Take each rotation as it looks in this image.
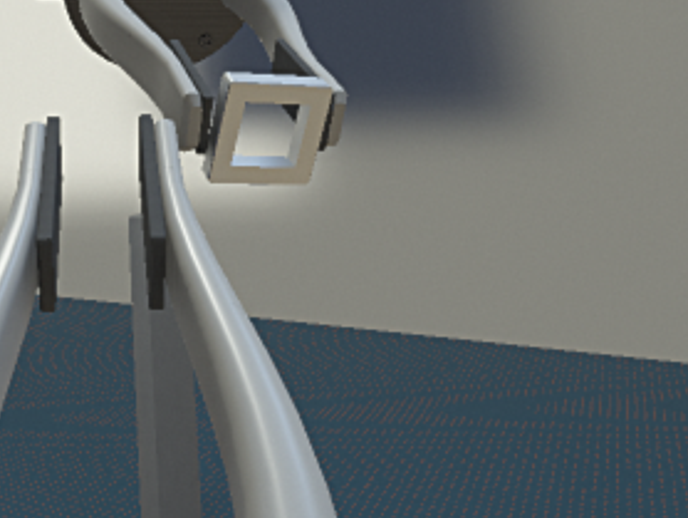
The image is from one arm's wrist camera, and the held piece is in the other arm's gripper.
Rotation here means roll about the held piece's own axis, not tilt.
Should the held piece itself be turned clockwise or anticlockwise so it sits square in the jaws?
Anticlockwise
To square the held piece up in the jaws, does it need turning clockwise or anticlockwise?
Anticlockwise
